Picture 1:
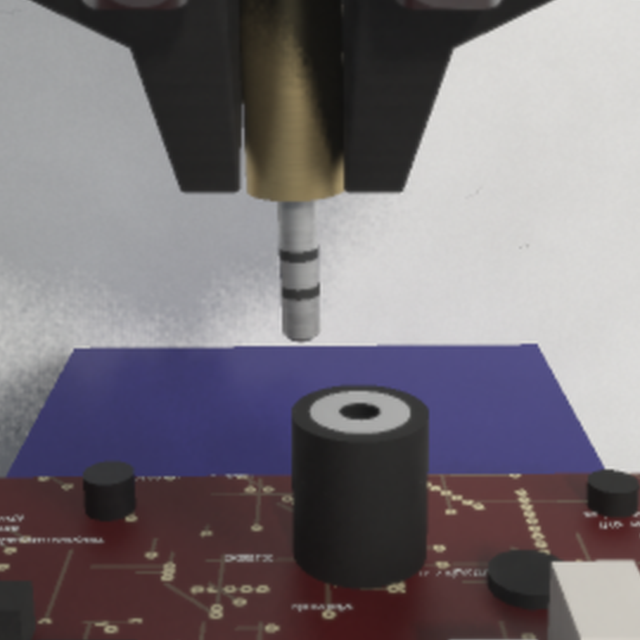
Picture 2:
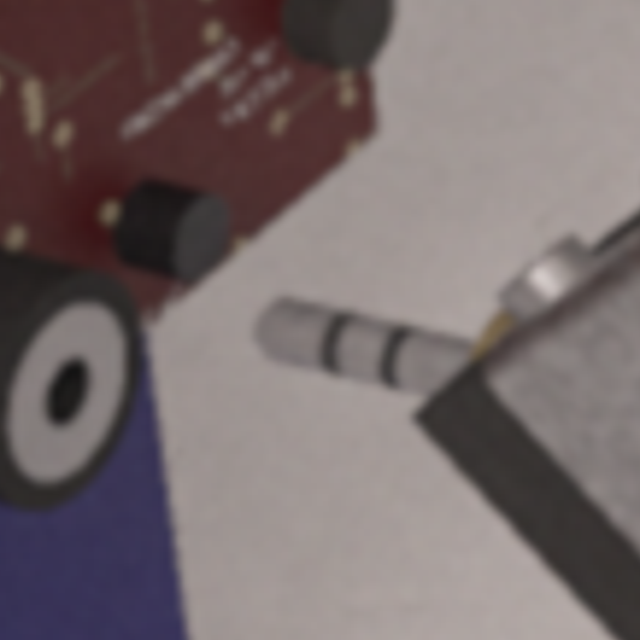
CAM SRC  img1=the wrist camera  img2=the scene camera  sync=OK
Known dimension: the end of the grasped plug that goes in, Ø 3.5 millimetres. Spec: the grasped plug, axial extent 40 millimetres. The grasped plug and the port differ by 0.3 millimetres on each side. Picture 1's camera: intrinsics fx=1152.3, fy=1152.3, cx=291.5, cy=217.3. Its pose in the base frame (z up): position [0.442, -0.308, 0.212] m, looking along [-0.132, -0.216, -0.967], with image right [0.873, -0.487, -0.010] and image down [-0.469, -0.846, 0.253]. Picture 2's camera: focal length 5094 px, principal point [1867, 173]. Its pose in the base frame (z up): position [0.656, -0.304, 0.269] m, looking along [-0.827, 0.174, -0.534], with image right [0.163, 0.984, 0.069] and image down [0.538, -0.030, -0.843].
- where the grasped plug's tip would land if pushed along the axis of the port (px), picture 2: [122, 286]
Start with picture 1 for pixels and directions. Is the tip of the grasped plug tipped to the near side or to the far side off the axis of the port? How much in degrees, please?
1 deg to the far side
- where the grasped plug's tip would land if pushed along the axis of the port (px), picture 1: [302, 427]
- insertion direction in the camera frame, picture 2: [-0.94, -0.23, 0.24]
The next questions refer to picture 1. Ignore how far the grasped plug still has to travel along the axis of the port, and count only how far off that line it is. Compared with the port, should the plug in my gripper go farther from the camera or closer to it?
It should go farther from the camera.
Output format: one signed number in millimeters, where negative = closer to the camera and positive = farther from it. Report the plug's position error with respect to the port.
-4
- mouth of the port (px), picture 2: [67, 392]
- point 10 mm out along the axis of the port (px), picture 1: [360, 313]
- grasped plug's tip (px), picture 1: [301, 337]
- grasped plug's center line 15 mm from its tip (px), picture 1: [296, 177]
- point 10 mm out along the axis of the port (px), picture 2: [231, 437]
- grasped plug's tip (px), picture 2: [268, 326]
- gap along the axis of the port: 9 mm
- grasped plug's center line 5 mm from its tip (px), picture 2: [352, 345]
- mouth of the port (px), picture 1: [360, 411]
